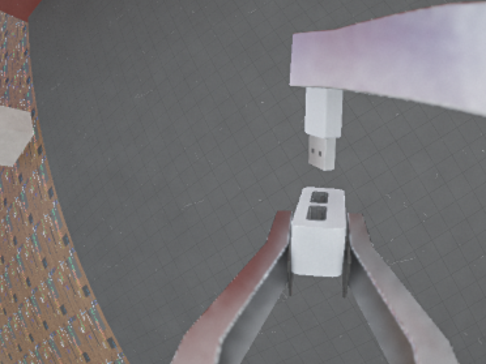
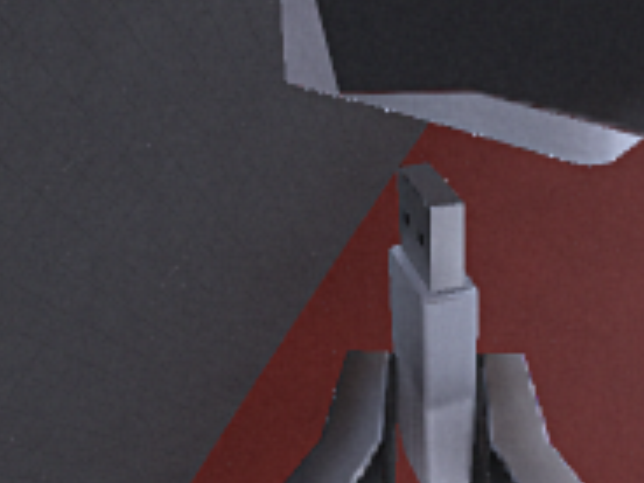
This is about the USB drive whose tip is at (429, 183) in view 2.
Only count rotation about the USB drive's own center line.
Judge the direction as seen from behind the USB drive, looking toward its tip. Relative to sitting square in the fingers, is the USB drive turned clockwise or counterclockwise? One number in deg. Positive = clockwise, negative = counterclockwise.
21

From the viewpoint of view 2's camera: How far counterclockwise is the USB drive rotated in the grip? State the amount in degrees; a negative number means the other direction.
21

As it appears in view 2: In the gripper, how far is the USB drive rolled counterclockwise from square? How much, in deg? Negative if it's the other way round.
21

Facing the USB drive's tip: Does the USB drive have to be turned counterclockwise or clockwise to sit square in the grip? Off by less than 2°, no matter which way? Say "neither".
clockwise

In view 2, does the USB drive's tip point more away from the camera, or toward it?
toward
